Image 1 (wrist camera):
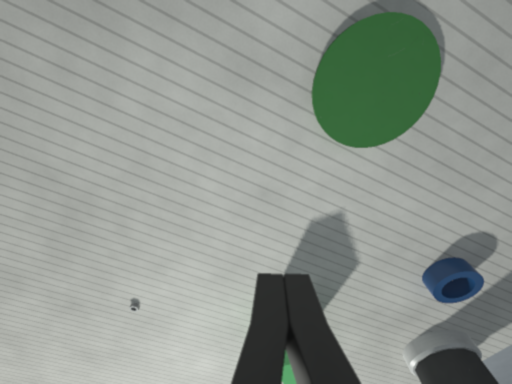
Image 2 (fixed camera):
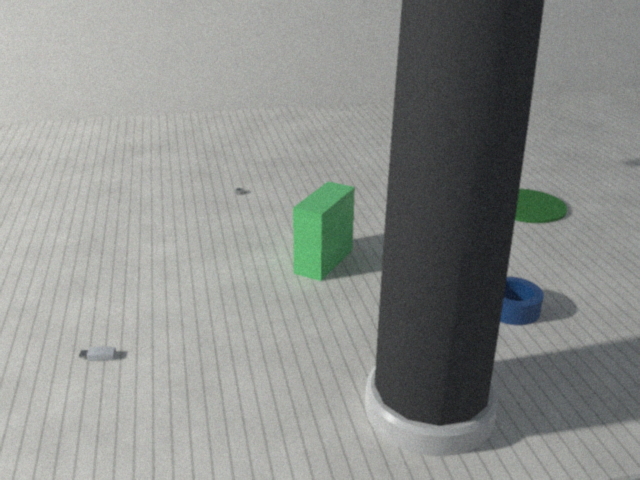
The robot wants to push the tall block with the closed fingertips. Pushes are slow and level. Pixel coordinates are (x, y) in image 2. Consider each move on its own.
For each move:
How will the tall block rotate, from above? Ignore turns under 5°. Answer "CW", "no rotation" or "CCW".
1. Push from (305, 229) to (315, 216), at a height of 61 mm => no rotation
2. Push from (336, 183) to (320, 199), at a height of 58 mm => CCW
